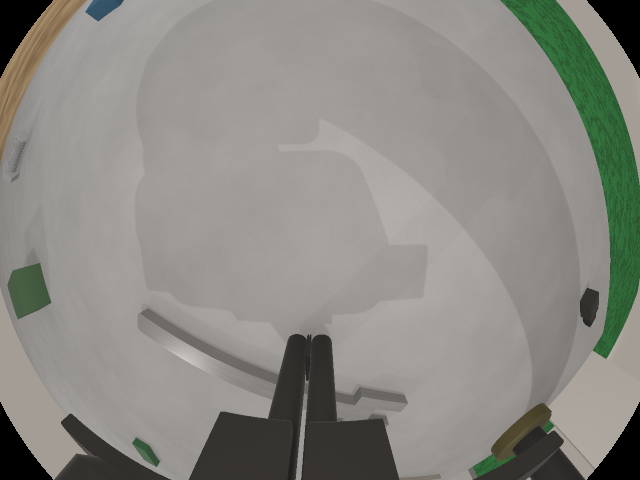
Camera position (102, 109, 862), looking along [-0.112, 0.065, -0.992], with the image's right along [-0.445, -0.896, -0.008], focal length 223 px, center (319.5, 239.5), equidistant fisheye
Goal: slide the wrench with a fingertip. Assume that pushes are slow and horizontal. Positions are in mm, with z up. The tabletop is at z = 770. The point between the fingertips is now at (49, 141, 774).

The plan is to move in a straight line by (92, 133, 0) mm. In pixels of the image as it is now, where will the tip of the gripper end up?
(86, 276)

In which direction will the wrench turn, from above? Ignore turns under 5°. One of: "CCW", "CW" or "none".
none

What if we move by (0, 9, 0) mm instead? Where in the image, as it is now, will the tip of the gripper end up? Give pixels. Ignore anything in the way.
(292, 353)
